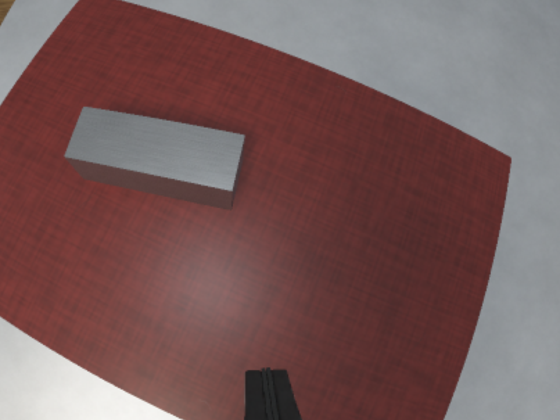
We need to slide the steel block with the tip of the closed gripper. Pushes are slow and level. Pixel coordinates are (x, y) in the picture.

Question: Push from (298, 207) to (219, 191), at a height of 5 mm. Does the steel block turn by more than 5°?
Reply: No.
